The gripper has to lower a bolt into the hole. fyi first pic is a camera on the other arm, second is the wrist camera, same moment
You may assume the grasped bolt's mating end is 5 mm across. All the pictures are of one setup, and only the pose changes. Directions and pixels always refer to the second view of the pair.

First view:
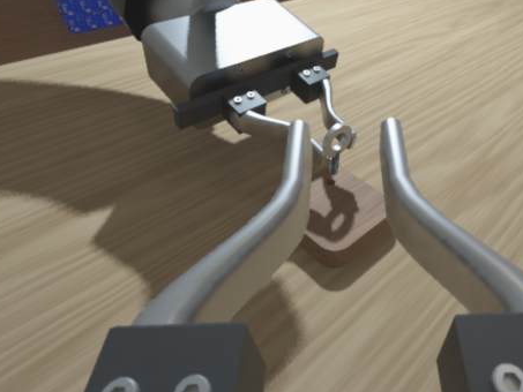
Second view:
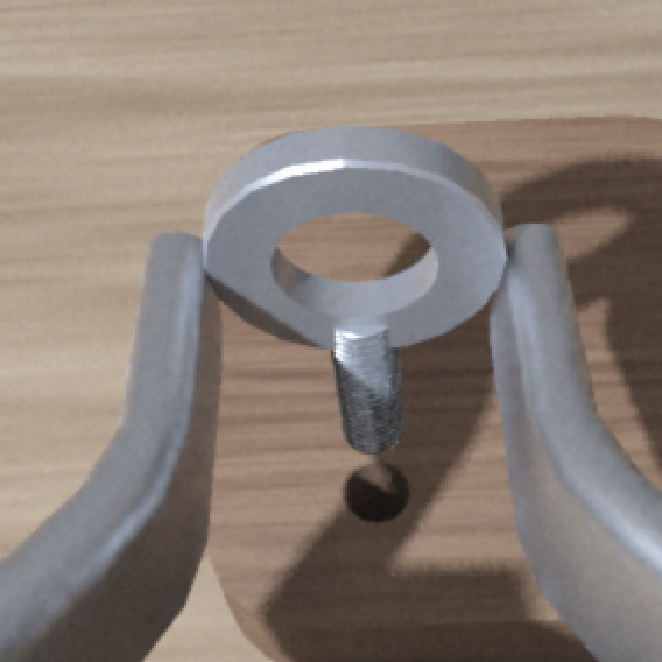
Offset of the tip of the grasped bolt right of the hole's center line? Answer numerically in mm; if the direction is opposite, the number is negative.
-0.1
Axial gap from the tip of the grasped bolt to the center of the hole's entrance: 8.2 mm

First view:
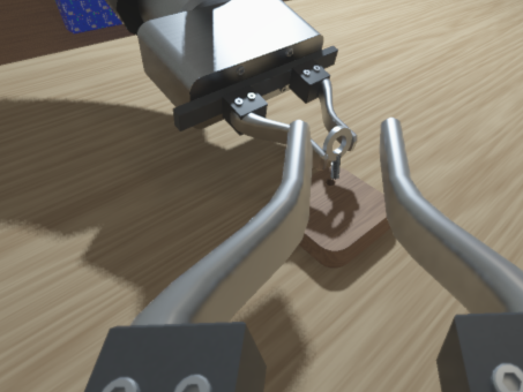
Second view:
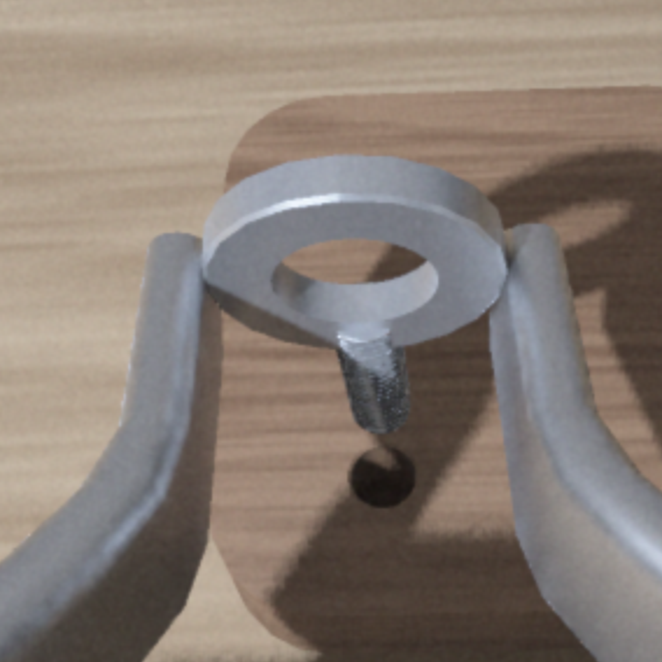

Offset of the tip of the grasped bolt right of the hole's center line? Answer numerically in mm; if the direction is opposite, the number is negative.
0.3
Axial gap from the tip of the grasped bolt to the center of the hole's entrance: 6.1 mm

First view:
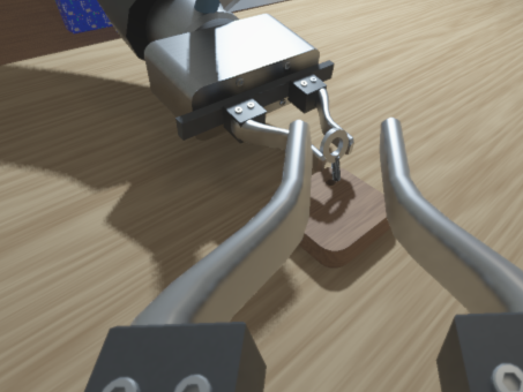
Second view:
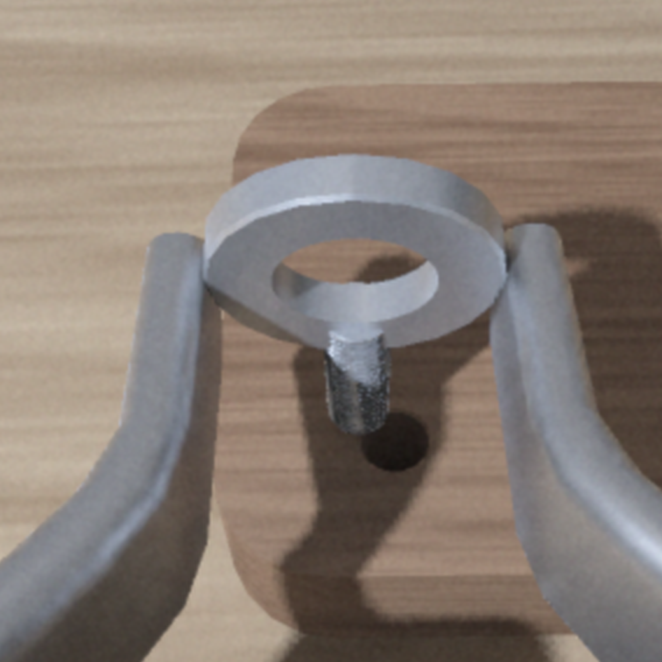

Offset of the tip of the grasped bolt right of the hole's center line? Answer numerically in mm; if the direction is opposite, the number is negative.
-2.9
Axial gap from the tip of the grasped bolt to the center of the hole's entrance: 1.8 mm
